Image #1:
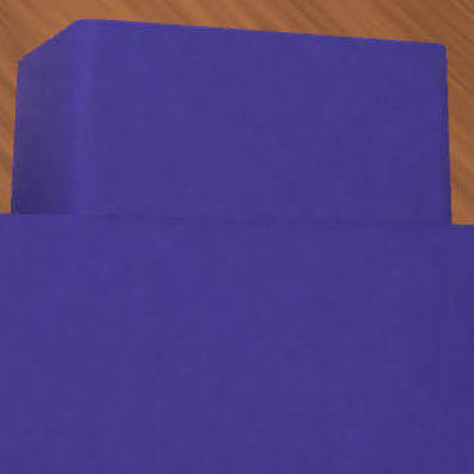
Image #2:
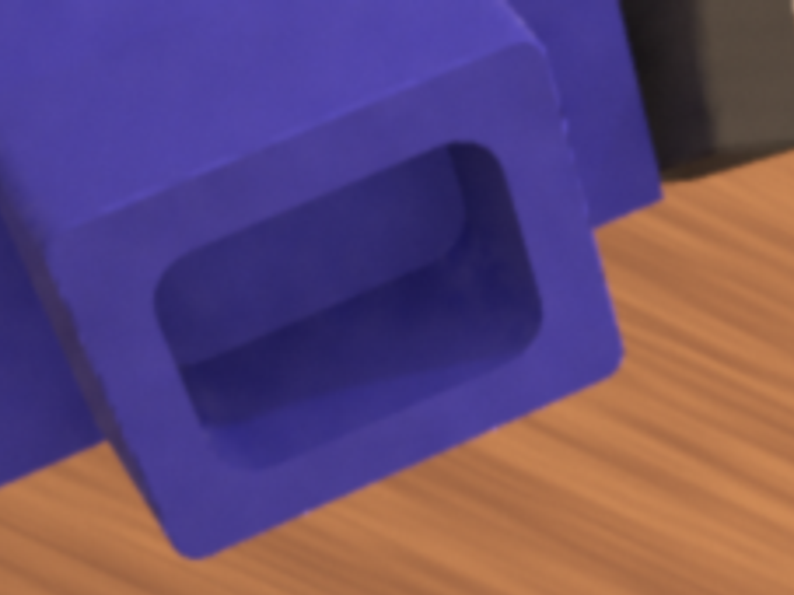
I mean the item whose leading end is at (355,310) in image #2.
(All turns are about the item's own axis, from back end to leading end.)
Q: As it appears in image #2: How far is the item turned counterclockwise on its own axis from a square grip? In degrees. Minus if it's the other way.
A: 19
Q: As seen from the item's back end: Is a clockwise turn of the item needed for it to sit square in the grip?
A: no
